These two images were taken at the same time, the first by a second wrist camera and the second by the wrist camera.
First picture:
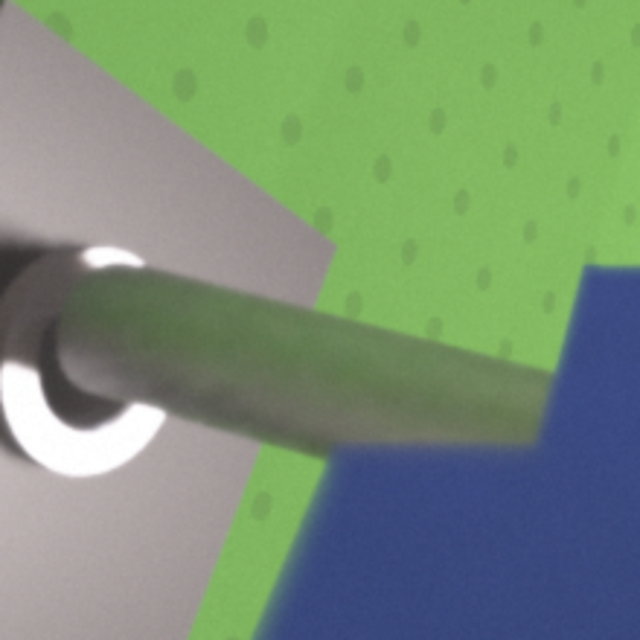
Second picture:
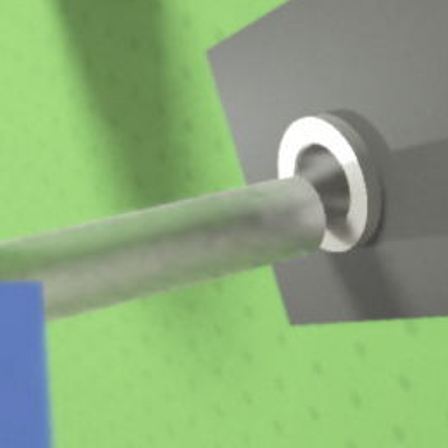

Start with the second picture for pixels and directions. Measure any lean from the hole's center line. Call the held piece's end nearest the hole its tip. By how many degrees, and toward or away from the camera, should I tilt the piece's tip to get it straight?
3 degrees, toward the camera.

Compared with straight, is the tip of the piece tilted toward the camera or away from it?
The tip is tilted 3° away from the camera.
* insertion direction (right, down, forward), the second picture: [0.91, -0.29, 0.29]
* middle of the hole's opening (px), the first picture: (96, 362)
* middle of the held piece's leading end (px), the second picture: (304, 214)

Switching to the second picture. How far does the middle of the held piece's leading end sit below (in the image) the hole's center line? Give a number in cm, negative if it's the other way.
0.21

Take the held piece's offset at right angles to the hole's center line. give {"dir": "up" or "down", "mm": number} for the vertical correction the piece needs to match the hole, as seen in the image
{"dir": "up", "mm": 2.1}
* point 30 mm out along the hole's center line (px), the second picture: (33, 276)
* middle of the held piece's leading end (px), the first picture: (101, 324)

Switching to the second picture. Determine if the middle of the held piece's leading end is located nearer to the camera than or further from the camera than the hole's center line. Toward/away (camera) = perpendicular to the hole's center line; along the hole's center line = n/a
further

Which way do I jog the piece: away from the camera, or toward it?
toward
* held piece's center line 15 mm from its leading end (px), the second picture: (169, 247)
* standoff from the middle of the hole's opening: 0.15 cm
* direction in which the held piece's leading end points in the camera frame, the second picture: [0.92, -0.22, 0.34]
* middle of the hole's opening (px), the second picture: (320, 185)
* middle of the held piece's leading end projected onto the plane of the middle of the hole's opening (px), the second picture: (317, 210)
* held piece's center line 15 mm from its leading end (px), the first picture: (317, 384)
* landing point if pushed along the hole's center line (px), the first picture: (81, 320)

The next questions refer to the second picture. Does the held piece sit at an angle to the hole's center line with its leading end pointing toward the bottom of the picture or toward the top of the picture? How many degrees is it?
4 degrees down
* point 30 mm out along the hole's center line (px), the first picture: (534, 448)
